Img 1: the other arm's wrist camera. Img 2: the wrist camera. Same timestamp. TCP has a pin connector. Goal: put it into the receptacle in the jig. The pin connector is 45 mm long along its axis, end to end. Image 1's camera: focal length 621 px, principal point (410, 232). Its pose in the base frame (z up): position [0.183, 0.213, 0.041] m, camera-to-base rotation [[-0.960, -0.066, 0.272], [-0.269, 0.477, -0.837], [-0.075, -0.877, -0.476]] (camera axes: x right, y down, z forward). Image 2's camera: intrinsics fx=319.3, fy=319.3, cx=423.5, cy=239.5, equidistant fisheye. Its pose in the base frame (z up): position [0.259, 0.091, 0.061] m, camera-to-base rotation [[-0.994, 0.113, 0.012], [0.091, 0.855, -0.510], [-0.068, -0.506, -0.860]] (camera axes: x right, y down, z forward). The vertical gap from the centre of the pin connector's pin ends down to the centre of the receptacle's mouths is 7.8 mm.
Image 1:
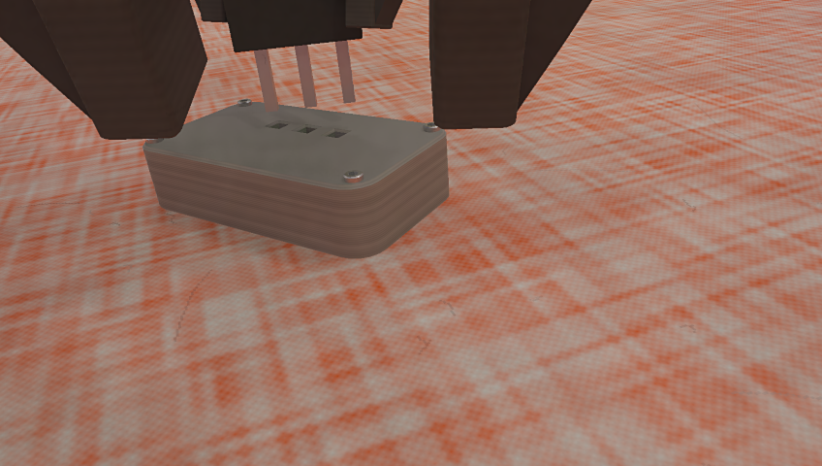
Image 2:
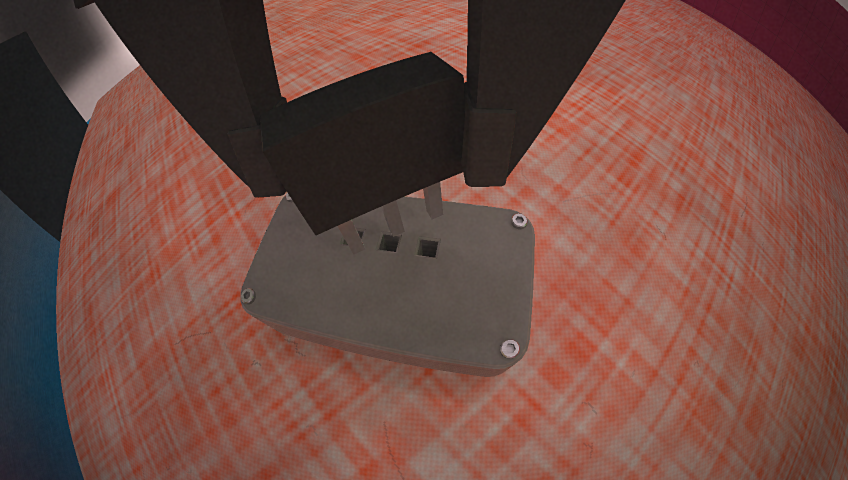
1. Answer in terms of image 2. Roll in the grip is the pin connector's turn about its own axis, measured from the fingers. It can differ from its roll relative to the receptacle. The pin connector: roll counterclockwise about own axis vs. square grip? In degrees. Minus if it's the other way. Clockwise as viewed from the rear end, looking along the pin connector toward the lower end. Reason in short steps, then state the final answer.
Across its lower end, its midline runs from (351, 249) to (440, 210)
Square in the fingers, that would run from (349, 233) to (445, 225)
So it's rolled about 24° counterclockwise
Answer: +24
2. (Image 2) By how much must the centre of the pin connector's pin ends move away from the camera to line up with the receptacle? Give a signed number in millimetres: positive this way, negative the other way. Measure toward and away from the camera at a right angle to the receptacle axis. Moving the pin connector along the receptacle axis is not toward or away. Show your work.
Image 2: lower end at (396, 229), receptacle at (388, 241)
Image 1: lower end at (311, 105), receptacle at (306, 128)
Let g be the gap along the axis, d the offset away from image 2's camera, and s the offset to the right in image 2
s ≈ 3.1 mm
In image 2 it looks 2.6 mm out along the axis: 0.53 g + 0.85 d - 0.03 s = 2.6
In image 1 it looks 6.7 mm out along the axis: 0.95 g + 0.3 d - 0.08 s = 6.7
Solving: g = 7.9 mm, d = -1.7 mm
Answer: +1.7
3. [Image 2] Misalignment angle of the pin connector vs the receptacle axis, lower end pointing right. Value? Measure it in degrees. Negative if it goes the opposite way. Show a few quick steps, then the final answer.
Lower end at (396, 229)
30 mm back along its center line: (372, 149)
If it were straight, that would be at (376, 152)
The difference has a component of 3.5 px left
At about 4.81 px/mm, that's 3.5 / 4.81 = 0.7 mm
Its rear end leans asin(0.7 / 30) = 1° that way, so its lower end points right
Answer: +1
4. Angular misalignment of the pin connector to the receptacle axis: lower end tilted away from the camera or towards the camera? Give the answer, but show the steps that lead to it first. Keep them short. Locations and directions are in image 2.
If it were straight, the pin connector would be seen about 33° from end-on
It's seen about 36° from end-on
Its rear end leans 36 - 33 = 3° away from the camera, so its lower end points towards the camera
Answer: towards
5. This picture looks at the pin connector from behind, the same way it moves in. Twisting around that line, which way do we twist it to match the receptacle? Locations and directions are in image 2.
Clockwise.
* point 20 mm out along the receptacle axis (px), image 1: (296, 65)
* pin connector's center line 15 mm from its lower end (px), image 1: (302, 56)
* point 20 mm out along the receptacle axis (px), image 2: (376, 202)
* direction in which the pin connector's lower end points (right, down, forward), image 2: [0.10, 0.54, 0.84]
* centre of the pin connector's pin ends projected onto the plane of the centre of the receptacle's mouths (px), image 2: (400, 243)
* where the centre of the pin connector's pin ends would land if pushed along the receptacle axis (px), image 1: (314, 129)
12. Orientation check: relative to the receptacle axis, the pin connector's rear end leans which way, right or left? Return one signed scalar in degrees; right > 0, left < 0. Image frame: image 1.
-1
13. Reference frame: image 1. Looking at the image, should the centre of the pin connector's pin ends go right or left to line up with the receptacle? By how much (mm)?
2.6 mm left
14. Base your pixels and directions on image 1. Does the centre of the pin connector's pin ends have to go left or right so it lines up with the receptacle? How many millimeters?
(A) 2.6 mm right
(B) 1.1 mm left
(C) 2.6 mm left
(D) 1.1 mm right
C
